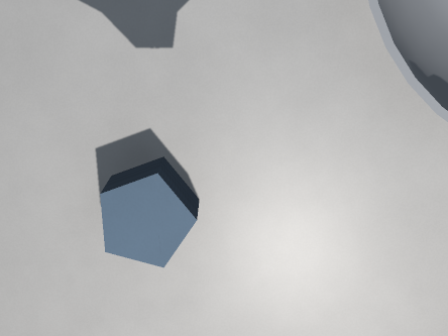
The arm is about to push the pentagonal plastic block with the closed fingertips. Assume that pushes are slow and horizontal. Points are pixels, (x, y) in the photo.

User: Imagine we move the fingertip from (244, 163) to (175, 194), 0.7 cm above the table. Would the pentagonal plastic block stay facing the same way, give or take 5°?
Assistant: Yes.
